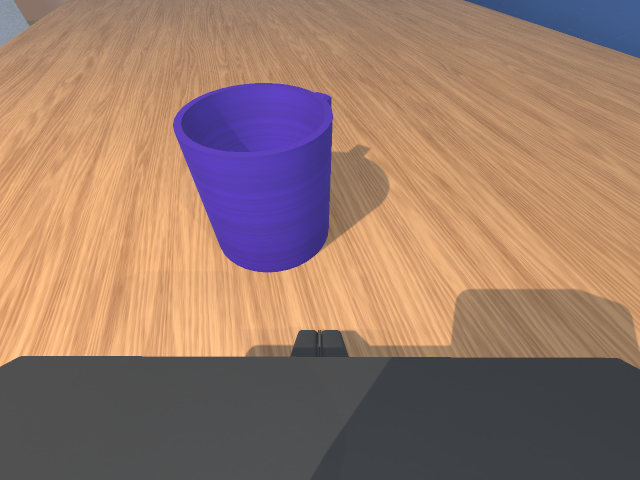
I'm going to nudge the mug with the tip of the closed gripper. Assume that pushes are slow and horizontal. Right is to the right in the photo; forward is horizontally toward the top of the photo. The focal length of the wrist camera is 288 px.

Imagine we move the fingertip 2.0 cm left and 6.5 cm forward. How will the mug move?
It slides along with almost no turn.
